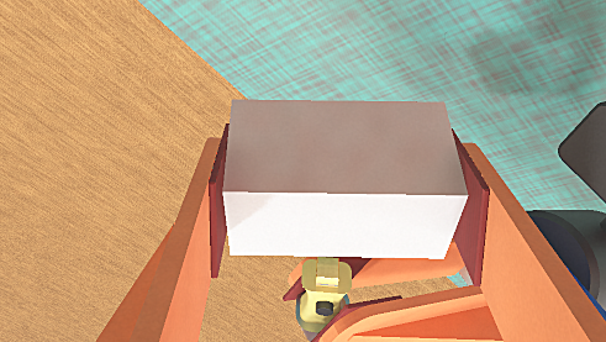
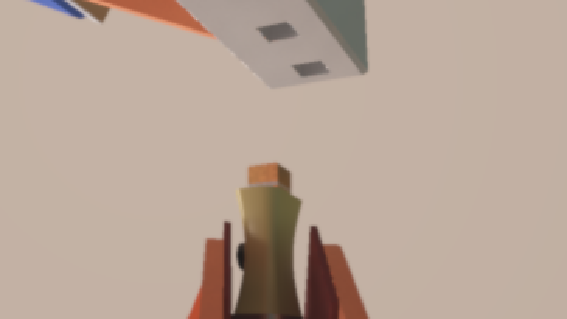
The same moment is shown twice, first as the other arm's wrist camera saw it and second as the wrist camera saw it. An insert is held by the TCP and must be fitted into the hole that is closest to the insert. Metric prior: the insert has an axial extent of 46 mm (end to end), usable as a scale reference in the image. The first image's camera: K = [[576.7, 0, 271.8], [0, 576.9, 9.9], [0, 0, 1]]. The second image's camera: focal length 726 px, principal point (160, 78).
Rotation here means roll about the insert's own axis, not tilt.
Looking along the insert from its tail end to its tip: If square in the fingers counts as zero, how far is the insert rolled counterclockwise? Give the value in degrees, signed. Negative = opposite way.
+31
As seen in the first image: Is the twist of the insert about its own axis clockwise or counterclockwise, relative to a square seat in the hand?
Clockwise
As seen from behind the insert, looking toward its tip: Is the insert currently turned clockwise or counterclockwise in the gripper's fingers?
Counterclockwise
